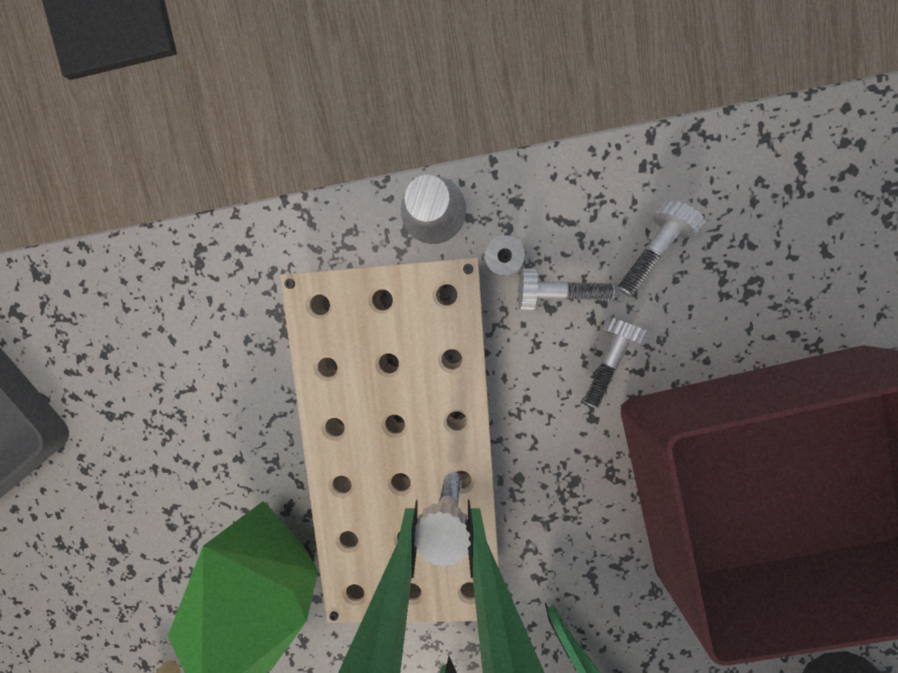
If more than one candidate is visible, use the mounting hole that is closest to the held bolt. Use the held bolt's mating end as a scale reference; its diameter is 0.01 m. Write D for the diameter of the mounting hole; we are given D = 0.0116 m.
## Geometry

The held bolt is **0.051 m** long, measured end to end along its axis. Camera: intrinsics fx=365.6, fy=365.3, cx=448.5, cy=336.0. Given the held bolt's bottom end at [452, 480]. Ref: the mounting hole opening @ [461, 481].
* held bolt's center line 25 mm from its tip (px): [448, 505]
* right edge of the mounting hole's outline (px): [471, 482]
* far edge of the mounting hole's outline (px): [460, 490]
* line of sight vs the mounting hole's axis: 29.3 degrees
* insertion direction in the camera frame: [0.07, -0.13, 0.99]
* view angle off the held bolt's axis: 27.1 degrees
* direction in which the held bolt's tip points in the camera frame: [0.10, -0.09, 0.99]
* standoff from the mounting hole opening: 6 mm
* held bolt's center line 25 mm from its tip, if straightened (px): [450, 507]
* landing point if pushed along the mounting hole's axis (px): [453, 475]
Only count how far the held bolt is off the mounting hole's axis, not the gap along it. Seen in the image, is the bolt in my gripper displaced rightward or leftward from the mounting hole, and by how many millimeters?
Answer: Leftward, 5 mm
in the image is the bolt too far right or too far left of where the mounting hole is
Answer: too far left
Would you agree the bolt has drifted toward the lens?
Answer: Yes
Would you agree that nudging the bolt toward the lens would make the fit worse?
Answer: Yes
